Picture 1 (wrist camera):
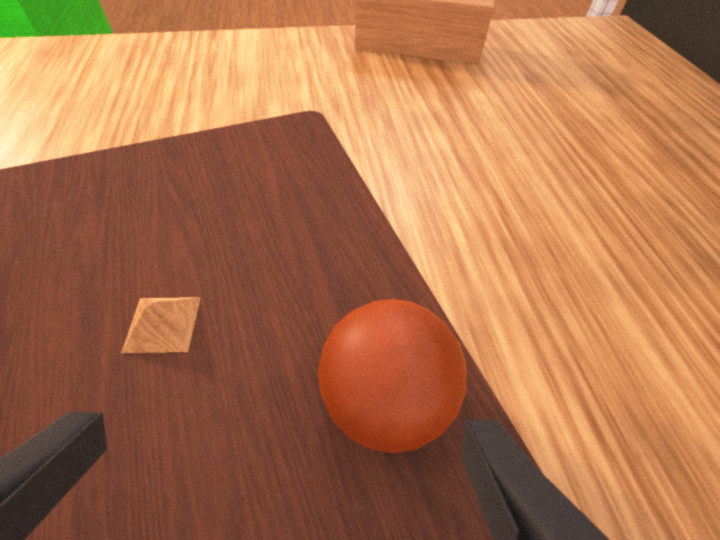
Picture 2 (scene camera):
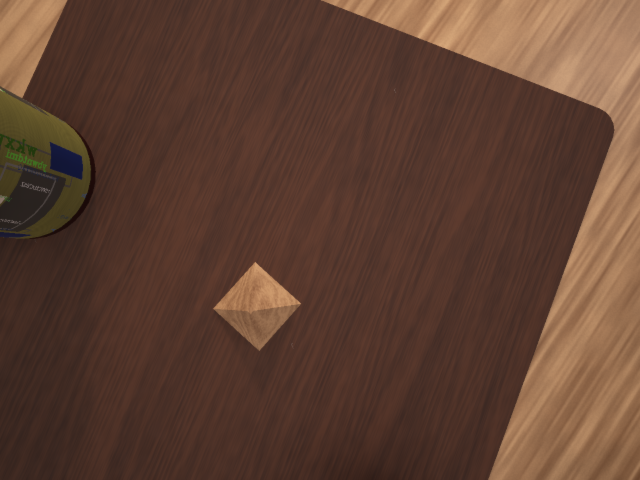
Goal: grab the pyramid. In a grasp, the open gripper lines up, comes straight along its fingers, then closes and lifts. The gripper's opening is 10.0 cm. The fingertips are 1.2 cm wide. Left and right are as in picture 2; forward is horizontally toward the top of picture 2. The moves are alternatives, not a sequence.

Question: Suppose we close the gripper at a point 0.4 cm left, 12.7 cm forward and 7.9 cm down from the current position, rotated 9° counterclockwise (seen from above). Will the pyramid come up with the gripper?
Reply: No.

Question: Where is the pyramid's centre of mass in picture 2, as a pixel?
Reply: (255, 307)

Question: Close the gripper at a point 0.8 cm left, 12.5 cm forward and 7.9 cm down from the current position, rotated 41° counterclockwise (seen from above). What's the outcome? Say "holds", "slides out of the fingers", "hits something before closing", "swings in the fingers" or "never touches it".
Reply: slides out of the fingers
